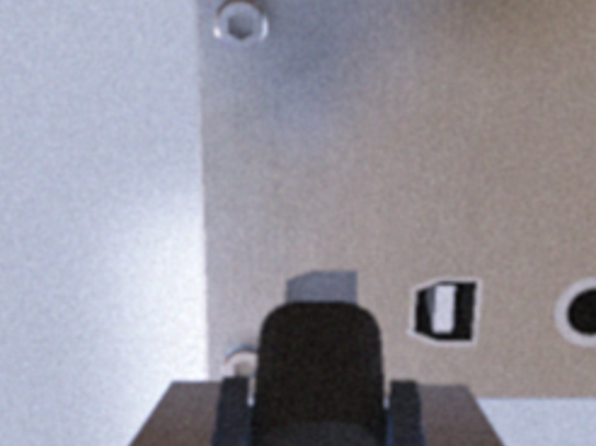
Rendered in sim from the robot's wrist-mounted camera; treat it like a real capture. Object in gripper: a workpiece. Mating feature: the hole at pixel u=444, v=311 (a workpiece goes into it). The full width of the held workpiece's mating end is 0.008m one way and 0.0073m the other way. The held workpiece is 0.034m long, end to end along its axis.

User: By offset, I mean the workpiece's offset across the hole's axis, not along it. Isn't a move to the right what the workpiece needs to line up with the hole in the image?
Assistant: Yes

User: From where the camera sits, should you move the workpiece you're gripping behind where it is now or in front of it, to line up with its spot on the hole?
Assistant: Behind

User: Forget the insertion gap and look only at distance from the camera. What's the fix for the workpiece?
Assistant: Move it away from the camera.

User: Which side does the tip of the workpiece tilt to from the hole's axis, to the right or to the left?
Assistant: right

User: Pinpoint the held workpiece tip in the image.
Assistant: (320, 304)

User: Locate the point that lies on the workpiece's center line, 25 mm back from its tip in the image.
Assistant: (318, 420)

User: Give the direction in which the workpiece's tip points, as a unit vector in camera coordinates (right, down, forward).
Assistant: [0.01, -0.49, 0.87]

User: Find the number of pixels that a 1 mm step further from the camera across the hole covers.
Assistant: 7.0

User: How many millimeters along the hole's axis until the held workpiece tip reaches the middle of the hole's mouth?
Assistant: 31.4 mm

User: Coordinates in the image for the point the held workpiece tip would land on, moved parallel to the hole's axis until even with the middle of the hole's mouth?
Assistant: (313, 199)

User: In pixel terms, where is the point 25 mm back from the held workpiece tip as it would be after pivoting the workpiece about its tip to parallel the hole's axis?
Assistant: (328, 420)
